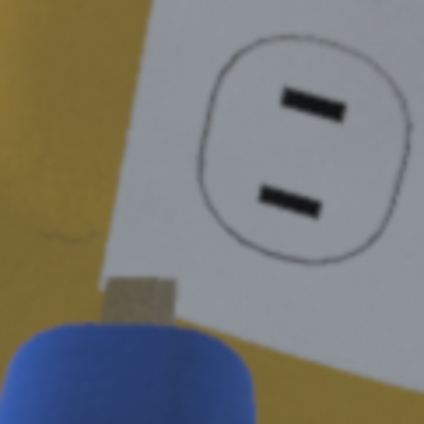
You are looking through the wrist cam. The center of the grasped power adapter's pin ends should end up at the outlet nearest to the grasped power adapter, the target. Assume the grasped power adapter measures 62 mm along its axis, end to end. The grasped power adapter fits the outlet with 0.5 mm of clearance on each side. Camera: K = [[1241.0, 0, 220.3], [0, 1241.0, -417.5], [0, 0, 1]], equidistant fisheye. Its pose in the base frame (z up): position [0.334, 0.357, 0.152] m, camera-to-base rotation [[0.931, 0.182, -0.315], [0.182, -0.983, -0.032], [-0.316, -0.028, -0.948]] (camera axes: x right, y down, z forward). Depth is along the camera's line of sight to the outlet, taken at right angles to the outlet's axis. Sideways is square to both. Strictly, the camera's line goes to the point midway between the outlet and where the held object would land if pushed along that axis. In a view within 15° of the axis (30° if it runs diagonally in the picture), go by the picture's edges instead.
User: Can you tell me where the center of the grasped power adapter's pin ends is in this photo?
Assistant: x=143, y=336
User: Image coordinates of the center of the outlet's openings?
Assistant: x=301, y=154
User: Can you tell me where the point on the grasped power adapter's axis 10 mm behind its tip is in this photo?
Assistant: x=137, y=397
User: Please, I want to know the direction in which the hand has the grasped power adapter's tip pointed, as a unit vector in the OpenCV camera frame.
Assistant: [0.00, 0.00, 1.00]
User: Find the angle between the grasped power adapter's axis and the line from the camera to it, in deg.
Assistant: 35°
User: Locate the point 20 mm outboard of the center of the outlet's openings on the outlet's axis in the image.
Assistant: x=247, y=234
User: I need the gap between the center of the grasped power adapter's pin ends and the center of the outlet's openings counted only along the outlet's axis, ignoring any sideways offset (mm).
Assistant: 30 mm
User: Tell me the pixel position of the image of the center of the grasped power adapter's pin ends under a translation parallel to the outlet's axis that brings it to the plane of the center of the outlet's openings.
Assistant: x=239, y=207
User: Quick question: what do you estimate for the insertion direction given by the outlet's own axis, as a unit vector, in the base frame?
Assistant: [0.00, 0.00, -1.00]
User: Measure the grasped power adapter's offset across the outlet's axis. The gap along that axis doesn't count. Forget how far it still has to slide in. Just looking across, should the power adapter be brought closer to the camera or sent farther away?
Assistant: closer
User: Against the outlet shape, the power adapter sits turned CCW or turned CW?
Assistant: CCW
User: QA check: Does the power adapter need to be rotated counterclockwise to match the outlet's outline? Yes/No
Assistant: No
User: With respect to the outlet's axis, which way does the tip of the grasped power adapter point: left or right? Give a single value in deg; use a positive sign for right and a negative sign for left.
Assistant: -17
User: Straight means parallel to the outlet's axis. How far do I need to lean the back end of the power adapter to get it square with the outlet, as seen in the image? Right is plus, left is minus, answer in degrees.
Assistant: -17°
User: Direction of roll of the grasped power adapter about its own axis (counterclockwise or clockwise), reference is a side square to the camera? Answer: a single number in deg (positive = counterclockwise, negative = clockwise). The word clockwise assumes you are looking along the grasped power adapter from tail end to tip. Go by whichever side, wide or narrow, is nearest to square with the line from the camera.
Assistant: 6
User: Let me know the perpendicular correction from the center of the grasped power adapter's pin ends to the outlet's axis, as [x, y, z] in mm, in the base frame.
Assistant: [5.4, 9.0, 0.0]
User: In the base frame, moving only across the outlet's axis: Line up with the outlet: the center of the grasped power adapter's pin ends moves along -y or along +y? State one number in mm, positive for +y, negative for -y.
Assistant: 9
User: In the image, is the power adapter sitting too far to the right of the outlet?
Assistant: No
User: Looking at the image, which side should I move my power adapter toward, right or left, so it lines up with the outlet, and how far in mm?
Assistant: Right, 2 mm
